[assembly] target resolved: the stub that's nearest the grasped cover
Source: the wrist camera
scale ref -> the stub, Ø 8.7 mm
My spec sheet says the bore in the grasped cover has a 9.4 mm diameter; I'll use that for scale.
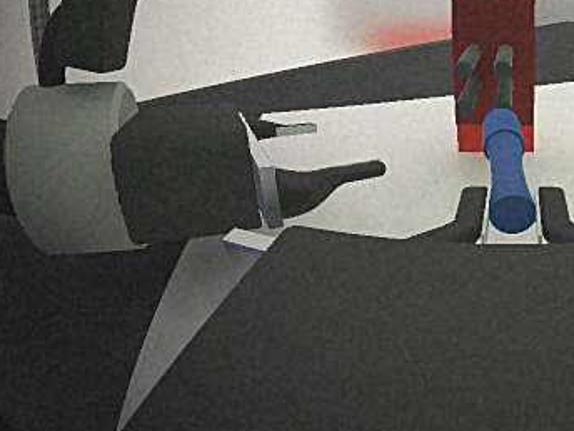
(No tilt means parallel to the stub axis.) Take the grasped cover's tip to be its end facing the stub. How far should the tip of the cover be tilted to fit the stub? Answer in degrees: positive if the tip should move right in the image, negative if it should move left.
+5.0°

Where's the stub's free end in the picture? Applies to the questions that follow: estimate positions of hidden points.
(502, 108)

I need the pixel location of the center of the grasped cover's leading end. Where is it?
(501, 125)

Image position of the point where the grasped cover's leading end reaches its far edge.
(499, 141)

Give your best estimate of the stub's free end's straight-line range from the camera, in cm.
18.6 cm

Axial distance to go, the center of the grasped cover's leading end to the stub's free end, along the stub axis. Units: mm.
21.5 mm

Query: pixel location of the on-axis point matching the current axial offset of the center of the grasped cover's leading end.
(500, 125)

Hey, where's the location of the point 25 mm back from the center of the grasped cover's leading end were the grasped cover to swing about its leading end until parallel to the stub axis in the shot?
(498, 150)

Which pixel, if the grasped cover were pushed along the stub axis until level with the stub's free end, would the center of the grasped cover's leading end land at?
(503, 108)
